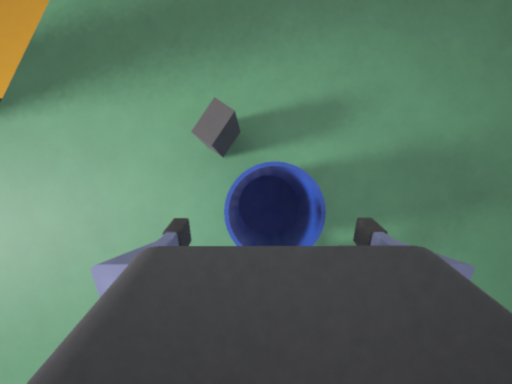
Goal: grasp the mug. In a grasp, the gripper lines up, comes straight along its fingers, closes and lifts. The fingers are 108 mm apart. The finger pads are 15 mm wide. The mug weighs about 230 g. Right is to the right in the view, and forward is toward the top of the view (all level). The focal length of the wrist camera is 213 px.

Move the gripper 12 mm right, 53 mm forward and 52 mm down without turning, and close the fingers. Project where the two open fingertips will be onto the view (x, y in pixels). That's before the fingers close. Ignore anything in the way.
(221, 161) and (340, 161)

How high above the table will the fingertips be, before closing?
70 mm

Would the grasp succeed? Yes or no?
No

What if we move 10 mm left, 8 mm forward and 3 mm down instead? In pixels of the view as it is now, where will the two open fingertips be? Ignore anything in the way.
(177, 217) and (337, 217)

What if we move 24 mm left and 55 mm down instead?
(183, 219) and (301, 219)
